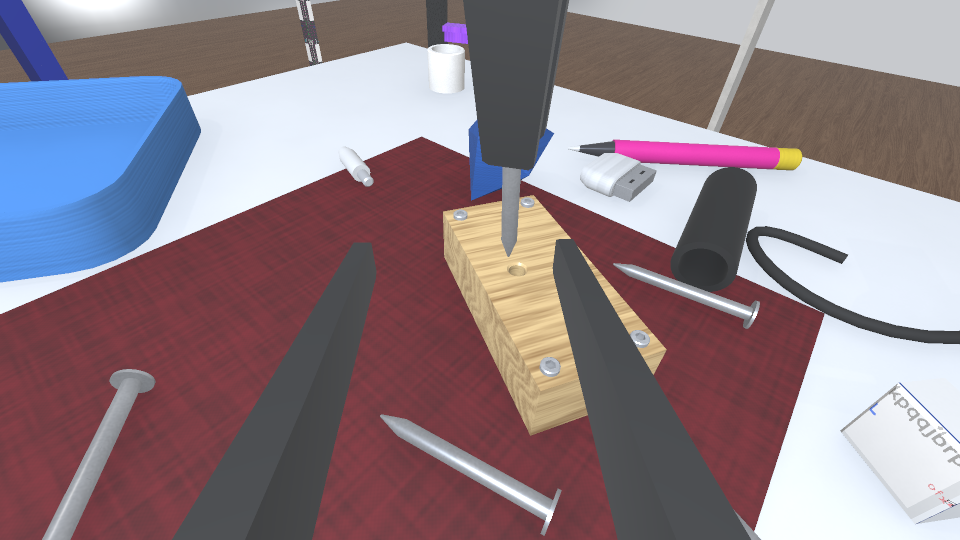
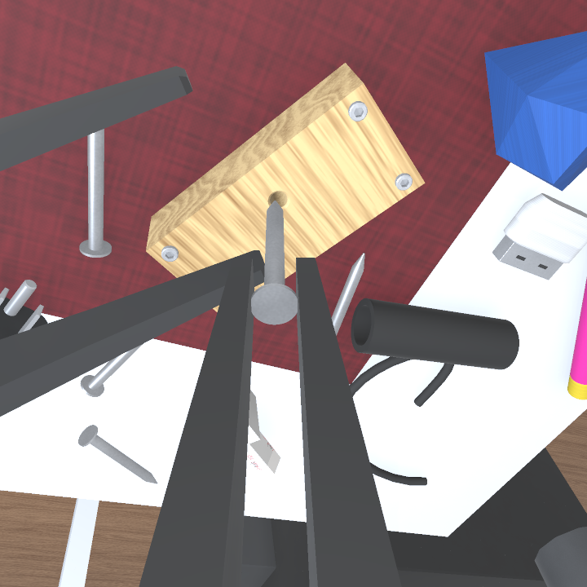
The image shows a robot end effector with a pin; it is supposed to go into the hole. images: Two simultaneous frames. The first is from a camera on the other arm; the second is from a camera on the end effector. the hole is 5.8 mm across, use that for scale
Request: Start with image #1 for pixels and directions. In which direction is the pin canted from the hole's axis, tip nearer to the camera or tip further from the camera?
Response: Further
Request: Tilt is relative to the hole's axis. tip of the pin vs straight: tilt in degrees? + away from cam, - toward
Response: +6.3°
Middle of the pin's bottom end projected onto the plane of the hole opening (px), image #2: (272, 192)
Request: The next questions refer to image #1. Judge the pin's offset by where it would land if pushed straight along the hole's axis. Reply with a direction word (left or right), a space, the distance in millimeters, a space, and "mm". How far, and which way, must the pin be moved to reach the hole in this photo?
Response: right 3 mm
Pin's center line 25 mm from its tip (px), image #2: (274, 242)
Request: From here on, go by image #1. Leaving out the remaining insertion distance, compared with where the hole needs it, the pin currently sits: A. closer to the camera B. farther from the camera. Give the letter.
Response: A
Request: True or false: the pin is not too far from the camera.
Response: True
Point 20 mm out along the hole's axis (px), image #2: (287, 232)
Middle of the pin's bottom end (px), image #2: (275, 201)
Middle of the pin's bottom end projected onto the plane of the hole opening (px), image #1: (506, 270)
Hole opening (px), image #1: (517, 269)
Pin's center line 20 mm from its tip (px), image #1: (510, 208)
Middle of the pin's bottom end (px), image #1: (508, 256)
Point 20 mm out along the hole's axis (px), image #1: (523, 220)
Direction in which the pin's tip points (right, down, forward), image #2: [-0.03, -0.59, 0.81]
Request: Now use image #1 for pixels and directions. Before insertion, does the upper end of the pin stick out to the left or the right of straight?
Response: left
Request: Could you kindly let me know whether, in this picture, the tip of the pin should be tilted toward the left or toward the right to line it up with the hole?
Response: The tip should be tilted toward the left.
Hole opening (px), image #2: (279, 200)
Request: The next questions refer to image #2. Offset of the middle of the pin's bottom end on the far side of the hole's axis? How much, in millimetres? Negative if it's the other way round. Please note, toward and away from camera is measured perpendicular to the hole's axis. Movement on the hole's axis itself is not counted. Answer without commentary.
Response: -4
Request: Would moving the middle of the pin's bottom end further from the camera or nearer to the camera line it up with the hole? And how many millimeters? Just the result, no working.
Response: Further, 4 mm
